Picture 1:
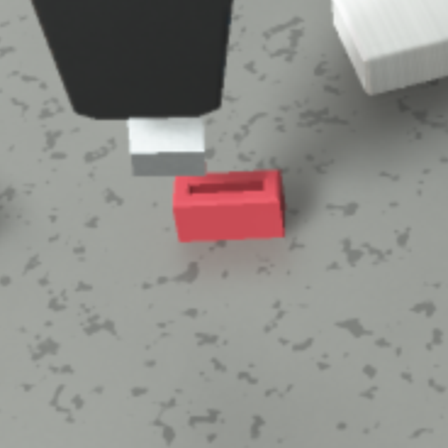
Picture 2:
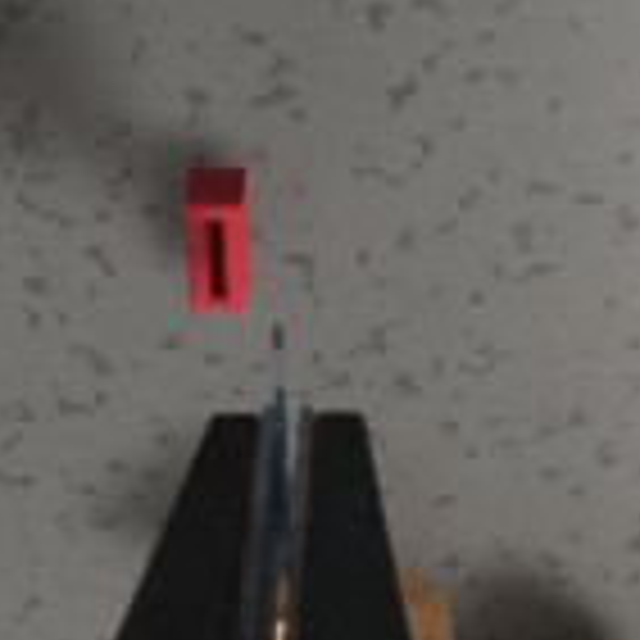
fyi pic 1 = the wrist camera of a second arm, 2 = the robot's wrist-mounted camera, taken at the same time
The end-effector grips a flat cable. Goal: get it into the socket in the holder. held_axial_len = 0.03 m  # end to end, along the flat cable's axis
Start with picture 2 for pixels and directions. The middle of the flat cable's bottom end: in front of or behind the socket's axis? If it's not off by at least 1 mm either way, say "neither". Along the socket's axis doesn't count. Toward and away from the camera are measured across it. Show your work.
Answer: Picture 2: tip at (279, 361), socket at (215, 261)
Picture 1: tip at (169, 173), socket at (226, 185)
Let g be the gap along the axis, d the offset away from picture 2's camera, and s the offset to the right in picture 2
s ≈ 6.8 mm
In picture 2 it looks 8.6 mm out along the axis: 0.6 g + 0.8 d - 0.03 s = 8.6
In picture 1 it looks -6.2 mm across the axis (right is positive): -0.97 d - 0.25 s = -6.2
Solving: g = 8.5 mm, d = 4.6 mm
Answer: Behind

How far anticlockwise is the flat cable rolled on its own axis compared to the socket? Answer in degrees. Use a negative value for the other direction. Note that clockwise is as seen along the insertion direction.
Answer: +2

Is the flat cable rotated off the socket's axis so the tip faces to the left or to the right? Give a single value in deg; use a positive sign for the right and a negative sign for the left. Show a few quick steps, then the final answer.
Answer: Tip at (279, 361)
20 mm back along its center line: (285, 504)
If it were straight, that would be at (270, 521)
The difference has a component of 13.1 px to the right
At about 12.33 px/mm, that's 13.1 / 12.33 = 1.1 mm
Its tail end leans asin(1.1 / 20) = 3° that way, so its tip points to the left
Answer: -3

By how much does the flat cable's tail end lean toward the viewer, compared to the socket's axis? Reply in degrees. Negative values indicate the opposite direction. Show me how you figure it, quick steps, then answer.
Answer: If it were straight, the flat cable would be seen about 40° from end-on
It's seen about 35° from end-on
Its tail end leans 40 - 35 = 5° toward the viewer, so its tip points away from the viewer
Answer: +5
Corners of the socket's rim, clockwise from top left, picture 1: (189, 182), (263, 179), (263, 188), (189, 192)
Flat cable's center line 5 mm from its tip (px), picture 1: (167, 143)
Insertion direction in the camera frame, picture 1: [0.10, 0.67, 0.74]
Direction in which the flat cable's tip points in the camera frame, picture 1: [0.01, 0.62, 0.78]
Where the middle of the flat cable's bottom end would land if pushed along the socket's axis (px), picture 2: (282, 305)
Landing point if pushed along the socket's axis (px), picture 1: (179, 225)

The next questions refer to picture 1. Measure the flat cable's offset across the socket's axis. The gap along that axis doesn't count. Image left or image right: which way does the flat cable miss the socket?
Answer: Image left

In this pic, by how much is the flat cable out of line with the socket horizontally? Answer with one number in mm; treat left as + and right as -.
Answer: +6.3 mm
